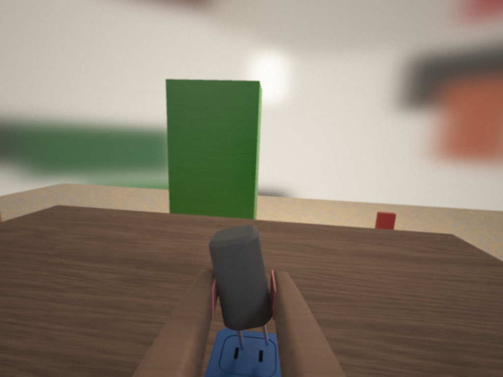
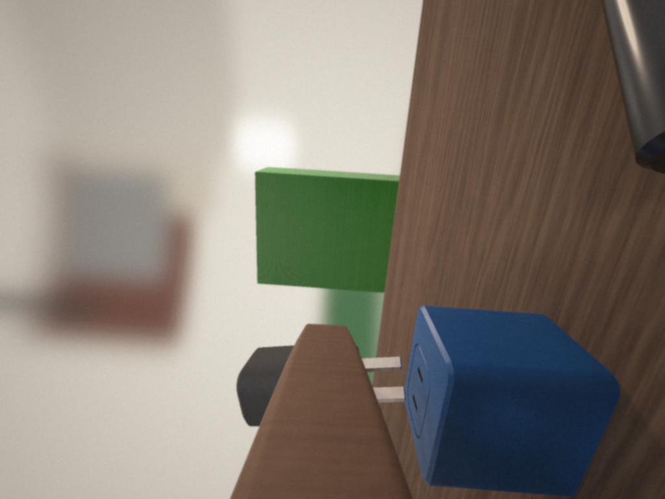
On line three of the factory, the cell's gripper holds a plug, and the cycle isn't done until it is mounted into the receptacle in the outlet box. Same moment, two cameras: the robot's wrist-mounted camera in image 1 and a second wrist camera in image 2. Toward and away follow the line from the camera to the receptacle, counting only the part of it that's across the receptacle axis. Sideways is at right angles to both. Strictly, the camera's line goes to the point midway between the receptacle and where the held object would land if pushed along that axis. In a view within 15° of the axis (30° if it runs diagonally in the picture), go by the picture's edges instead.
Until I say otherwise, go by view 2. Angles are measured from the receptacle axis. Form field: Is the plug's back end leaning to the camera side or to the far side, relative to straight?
The back end leans 13.0° to the far side.
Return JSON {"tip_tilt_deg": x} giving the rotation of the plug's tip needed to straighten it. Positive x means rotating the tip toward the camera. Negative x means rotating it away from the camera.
{"tip_tilt_deg": -13.0}
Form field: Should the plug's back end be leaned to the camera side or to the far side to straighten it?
The back end should be leaned 13.0° to the camera side.
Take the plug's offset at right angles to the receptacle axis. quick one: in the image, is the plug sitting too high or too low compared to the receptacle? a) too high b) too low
a
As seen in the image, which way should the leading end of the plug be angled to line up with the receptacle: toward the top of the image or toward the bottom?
bottom
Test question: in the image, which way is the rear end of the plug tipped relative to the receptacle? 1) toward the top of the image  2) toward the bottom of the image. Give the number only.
2
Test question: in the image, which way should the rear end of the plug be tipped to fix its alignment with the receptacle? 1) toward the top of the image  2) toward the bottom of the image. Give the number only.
1
